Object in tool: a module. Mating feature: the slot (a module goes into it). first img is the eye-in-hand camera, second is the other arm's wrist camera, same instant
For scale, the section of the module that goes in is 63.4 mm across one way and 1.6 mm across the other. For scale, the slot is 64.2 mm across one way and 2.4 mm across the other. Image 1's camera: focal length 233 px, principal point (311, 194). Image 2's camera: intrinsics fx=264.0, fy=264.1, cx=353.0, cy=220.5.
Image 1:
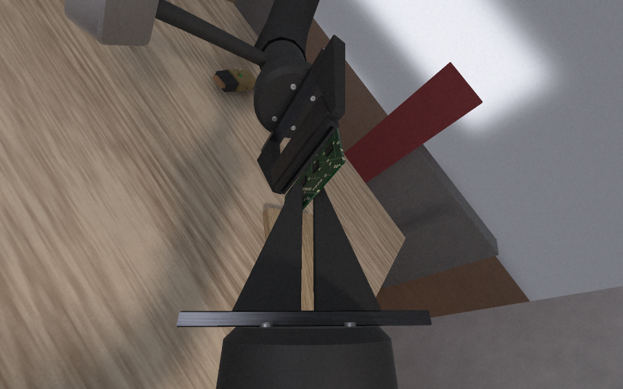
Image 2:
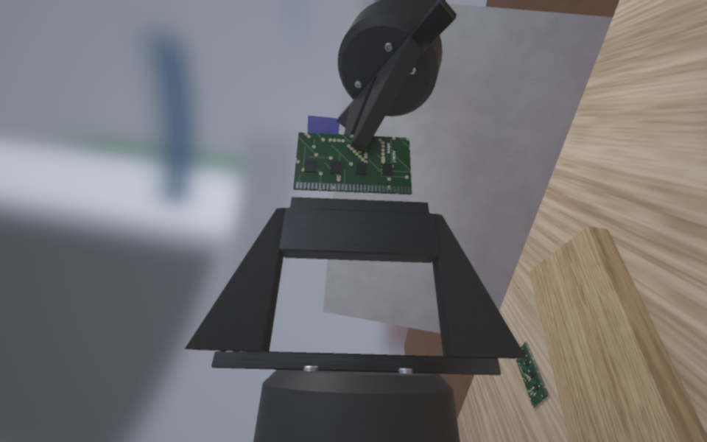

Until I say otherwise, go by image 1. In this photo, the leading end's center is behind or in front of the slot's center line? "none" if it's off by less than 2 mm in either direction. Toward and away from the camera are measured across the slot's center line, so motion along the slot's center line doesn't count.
In front

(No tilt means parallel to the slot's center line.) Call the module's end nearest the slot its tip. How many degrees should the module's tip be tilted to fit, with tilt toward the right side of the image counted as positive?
-8°

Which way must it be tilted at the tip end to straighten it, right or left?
left

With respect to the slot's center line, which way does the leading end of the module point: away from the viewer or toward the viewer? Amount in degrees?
Away, 8°

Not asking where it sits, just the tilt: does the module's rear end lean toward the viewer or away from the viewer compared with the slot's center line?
Toward

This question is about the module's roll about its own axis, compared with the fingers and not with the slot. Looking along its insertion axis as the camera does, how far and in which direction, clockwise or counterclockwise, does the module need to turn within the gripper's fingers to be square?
It needs to turn 29° counterclockwise in the fingers.

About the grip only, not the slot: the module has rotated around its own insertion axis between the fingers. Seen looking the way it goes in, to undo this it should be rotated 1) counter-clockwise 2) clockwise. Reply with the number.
1

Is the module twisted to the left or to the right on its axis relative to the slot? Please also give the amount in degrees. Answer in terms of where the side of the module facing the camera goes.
Left, 1°
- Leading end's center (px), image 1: (308, 165)
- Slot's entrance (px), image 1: (304, 162)
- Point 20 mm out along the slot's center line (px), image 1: (308, 183)
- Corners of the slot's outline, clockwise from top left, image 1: (330, 126), (333, 128), (283, 191), (280, 190)
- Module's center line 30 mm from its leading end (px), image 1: (308, 196)
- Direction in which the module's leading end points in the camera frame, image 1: [-0.01, -0.67, 0.74]
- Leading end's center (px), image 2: (353, 191)
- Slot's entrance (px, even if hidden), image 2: (359, 203)
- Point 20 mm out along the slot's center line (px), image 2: (360, 172)
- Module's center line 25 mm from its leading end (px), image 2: (354, 150)
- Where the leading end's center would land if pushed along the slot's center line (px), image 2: (352, 202)
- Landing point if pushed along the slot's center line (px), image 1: (307, 159)
